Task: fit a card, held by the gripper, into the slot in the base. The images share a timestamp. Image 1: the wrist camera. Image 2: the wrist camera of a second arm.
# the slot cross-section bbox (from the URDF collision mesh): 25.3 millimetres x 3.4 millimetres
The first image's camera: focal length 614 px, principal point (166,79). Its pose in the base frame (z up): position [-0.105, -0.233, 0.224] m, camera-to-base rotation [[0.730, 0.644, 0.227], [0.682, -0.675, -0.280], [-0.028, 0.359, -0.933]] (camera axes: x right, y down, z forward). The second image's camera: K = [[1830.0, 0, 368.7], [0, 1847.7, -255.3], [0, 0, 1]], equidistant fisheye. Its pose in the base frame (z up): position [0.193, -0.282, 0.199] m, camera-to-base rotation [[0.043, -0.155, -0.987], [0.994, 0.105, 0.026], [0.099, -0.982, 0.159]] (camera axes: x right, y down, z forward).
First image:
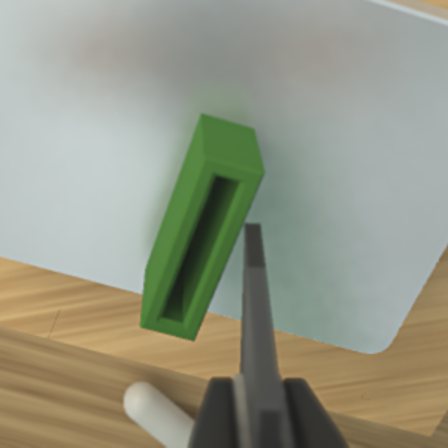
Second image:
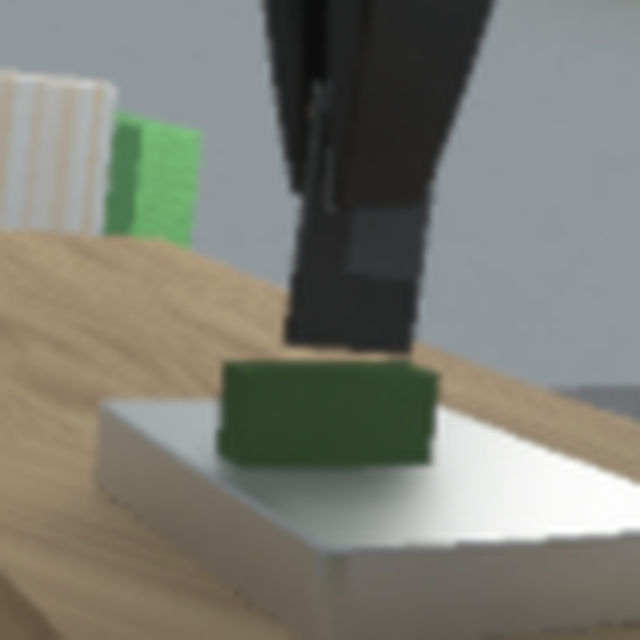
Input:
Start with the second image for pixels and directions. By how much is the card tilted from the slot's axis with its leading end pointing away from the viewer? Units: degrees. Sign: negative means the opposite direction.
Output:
-7
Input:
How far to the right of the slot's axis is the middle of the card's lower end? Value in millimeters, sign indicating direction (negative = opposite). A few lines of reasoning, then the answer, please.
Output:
Leading end at (348,352), slot at (334,366)
Gap along the axis ≈ 3.7 mm
Pushed straight in, it lands at (345,378)
Its miss has a component of 12.7 px to the right
Scale that way ≈ 7.19 px/mm
Offset = 12.7 / 7.19 = 1.8 mm
Answer: +1.8
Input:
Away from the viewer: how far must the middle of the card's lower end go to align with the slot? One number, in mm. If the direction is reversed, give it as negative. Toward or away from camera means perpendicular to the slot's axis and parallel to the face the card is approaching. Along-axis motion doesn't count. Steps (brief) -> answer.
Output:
The second image: leading end at (348,352), slot at (334,366)
The first image: leading end at (249,301), slot at (198,256)
Let g be the gap along the axis, d the offset away from the second image's camera, and s the offset to the right in the second image
s ≈ 1.8 mm
In the second image it looks 2.2 mm out along the axis: 0.98 g + 0.18 d = 2.2
In the first image it looks 6.2 mm out along the axis: 0.6 g - 0.6 d - 0.53 s = 6.2
Solving: g = 3.7 mm, d = -8.2 mm
Answer: +8.2
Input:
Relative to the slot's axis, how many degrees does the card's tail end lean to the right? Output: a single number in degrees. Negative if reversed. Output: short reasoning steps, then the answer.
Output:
Leading end at (348,352)
20 mm back along its center line: (367,208)
If it were straight, that would be at (362,208)
The difference has a component of 4.9 px to the right
At about 7.3 px/mm, that's 4.9 / 7.3 = 0.7 mm
Its tail end leans asin(0.7 / 20) = 2° that way, so its leading end points to the left
Answer: +2
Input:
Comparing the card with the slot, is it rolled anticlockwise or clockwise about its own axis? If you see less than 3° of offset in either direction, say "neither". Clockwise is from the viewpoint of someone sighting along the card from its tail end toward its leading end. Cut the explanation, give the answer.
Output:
Anticlockwise
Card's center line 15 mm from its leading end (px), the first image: (255,380)
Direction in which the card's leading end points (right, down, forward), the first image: [0.09, -0.25, 0.96]
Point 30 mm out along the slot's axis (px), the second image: (355,157)
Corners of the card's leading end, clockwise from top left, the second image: (280,345), (401,356), (412,358), (291,347)
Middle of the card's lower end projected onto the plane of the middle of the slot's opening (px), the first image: (247,283)
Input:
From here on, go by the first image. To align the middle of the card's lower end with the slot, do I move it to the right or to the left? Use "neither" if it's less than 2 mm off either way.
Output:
Left
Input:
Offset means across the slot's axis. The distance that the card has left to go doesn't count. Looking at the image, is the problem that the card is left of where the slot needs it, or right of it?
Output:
It's right of it.
